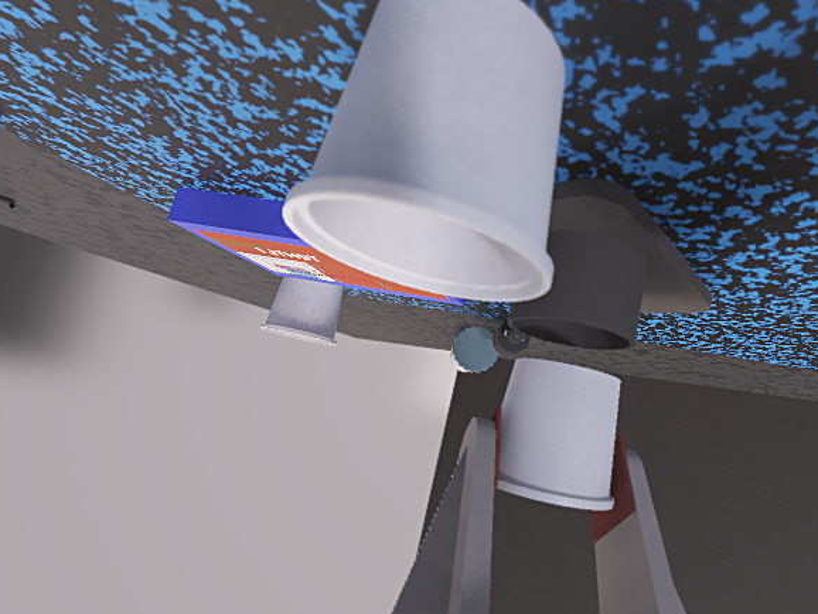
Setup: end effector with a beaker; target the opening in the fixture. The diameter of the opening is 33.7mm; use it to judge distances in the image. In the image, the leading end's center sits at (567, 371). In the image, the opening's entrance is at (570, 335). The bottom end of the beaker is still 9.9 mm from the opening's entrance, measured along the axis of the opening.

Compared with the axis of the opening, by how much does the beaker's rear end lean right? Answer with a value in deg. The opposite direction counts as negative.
-1
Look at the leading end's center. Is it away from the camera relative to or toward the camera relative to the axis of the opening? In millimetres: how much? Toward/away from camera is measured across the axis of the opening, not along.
Away, 2.9 mm
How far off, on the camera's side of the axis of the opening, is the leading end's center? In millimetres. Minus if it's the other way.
-2.9
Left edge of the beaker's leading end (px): (516, 360)
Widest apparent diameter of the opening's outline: 120 px
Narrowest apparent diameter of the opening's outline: 24 px
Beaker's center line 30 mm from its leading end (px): (546, 477)
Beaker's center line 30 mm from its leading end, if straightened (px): (548, 477)
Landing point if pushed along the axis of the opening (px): (573, 337)
